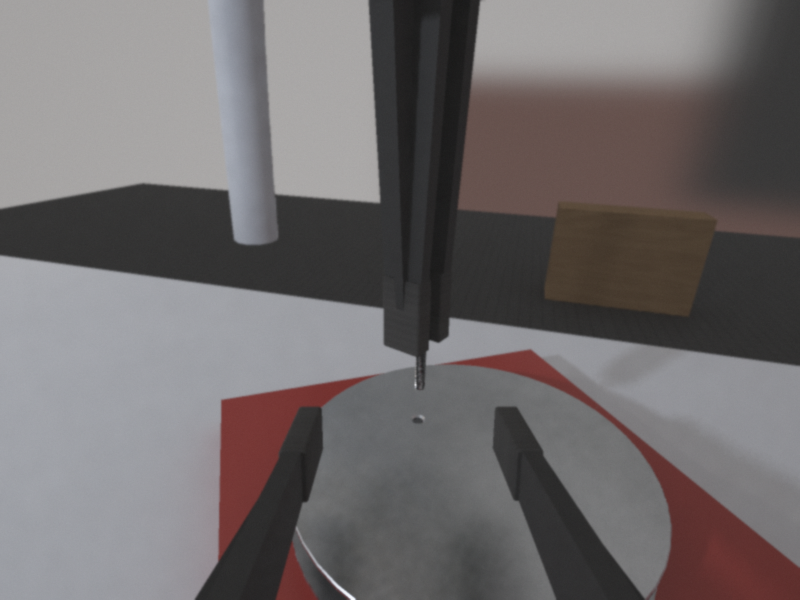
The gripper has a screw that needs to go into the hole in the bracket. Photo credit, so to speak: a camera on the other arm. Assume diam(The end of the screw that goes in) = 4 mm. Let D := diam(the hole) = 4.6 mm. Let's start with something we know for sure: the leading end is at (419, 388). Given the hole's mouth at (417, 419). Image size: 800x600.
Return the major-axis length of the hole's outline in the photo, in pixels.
11 px
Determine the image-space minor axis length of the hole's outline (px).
7 px
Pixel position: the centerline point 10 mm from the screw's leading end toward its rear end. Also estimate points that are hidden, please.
(420, 366)
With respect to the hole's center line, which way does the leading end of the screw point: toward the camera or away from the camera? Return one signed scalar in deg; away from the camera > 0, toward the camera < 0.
0
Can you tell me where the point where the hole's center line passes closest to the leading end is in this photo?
(420, 372)
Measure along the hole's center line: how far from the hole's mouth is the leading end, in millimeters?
24 mm
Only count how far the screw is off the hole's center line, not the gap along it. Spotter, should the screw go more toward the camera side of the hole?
No
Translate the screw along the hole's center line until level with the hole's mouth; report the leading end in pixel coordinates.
(417, 437)
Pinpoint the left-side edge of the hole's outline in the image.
(412, 418)
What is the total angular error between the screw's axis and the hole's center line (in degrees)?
0 degrees
